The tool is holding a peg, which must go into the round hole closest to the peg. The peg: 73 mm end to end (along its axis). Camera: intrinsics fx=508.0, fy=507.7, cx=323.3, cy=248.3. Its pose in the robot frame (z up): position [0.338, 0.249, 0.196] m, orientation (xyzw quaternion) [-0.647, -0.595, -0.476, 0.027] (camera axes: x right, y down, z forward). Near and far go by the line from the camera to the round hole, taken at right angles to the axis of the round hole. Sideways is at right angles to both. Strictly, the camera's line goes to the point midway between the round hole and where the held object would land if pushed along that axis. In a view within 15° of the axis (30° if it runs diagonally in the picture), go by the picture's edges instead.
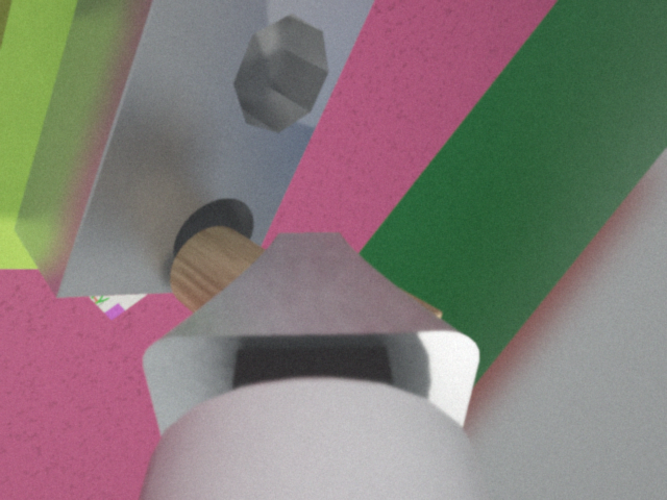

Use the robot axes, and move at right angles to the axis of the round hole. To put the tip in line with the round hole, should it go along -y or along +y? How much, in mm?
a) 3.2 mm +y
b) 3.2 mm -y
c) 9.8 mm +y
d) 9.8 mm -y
a

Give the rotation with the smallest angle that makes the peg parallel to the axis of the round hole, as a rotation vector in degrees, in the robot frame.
[3, 8, 0]

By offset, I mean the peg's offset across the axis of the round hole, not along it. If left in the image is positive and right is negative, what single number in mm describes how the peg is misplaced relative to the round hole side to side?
+7.9 mm

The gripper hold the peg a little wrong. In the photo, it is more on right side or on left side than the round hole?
Left side

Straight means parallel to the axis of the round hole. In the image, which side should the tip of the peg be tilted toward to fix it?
Right

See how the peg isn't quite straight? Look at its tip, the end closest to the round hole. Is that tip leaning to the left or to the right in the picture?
Left

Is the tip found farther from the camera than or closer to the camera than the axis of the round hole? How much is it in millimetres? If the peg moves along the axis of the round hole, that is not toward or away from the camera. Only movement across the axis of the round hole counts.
5.7 mm farther

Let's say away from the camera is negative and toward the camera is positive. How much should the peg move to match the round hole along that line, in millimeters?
+5.7 mm

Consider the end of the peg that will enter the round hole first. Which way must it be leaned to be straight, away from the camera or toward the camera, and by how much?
Toward the camera, 5°

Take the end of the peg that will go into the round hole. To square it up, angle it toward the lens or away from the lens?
Toward the lens

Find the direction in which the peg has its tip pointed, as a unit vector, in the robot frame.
[0.15, -0.05, -0.99]
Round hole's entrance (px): [215, 238]
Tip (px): [210, 267]
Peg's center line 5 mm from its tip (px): [218, 273]
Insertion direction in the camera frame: [-0.65, -0.53, 0.54]
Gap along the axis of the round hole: 2.5 mm
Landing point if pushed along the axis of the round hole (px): [206, 263]
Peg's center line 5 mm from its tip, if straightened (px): [218, 275]
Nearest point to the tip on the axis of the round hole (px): [219, 242]
